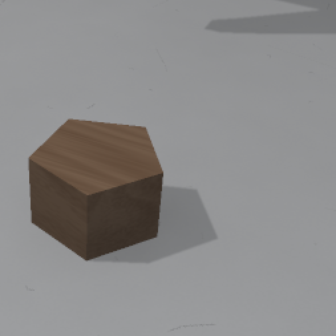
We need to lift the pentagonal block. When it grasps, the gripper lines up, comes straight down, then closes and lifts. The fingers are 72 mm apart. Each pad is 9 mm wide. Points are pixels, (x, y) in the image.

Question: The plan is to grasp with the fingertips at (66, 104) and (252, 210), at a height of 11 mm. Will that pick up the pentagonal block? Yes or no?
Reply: No
